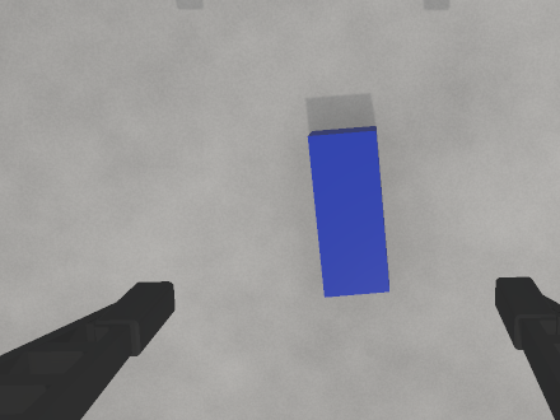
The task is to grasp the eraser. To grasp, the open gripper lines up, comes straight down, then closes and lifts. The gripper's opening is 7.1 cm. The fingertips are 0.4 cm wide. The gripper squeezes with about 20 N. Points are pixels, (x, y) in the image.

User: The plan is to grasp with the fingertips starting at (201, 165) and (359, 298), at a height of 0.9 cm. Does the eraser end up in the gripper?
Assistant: No
